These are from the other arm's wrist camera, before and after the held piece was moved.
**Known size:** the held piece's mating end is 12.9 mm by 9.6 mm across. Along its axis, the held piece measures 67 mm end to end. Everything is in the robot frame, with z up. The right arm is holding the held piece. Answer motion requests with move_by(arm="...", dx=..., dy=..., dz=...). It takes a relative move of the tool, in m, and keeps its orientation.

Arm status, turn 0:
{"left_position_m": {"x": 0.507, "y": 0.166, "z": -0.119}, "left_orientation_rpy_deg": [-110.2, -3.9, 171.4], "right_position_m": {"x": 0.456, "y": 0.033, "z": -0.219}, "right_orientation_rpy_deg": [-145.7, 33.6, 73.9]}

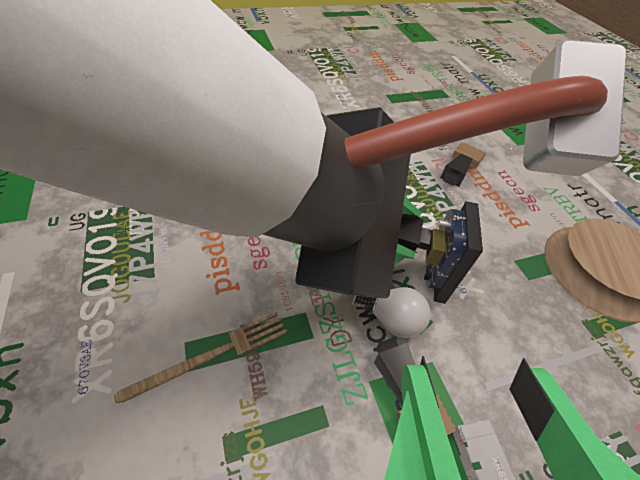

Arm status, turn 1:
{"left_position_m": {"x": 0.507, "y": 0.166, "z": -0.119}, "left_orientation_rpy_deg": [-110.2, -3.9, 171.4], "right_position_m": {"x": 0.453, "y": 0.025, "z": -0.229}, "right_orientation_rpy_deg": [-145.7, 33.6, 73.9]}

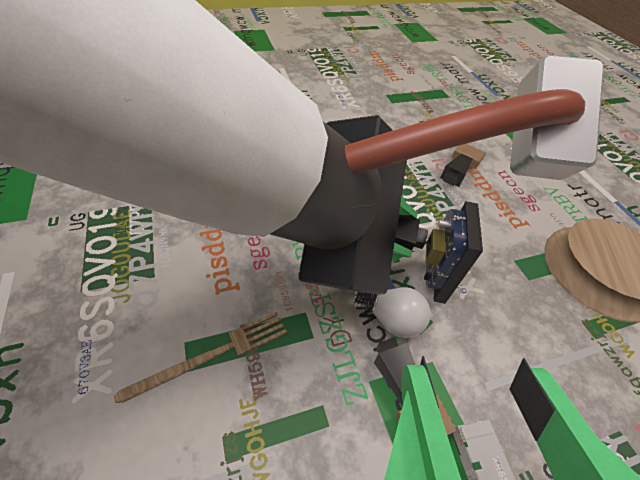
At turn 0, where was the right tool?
{"x": 0.456, "y": 0.033, "z": -0.219}

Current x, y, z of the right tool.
{"x": 0.453, "y": 0.025, "z": -0.229}
